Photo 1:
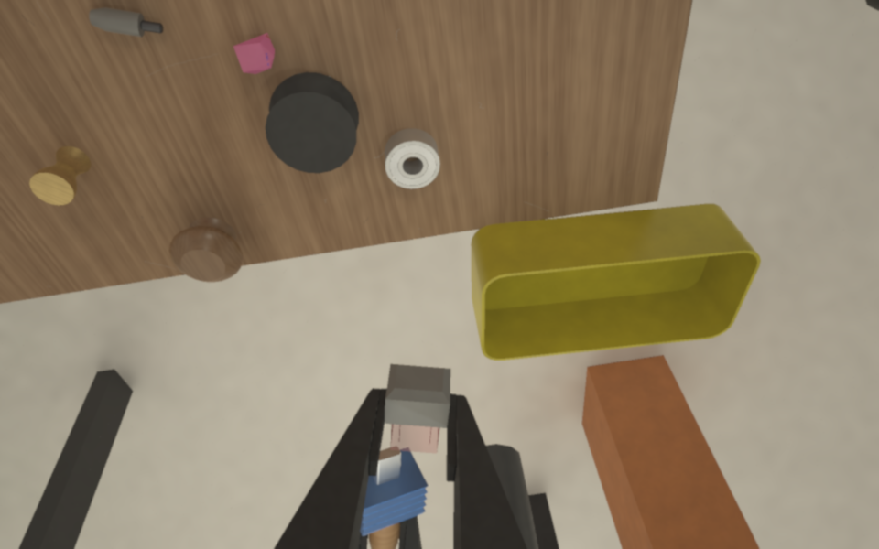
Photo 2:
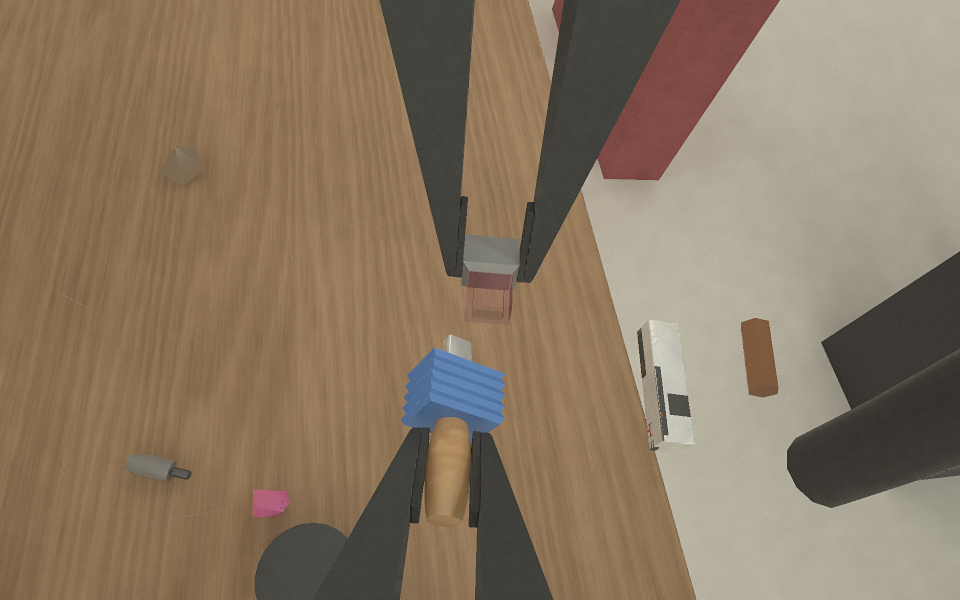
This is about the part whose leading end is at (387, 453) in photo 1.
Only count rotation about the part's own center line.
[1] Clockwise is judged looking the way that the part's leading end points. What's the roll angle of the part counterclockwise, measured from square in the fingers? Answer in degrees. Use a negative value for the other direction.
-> -27
